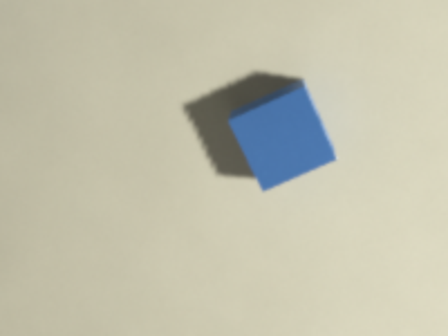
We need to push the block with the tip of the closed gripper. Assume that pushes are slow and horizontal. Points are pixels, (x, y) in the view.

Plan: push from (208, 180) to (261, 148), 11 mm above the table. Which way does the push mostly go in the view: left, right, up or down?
right

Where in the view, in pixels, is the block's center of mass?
(283, 135)

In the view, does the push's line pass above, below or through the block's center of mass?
Through it

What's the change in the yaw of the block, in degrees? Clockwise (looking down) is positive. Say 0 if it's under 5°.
0
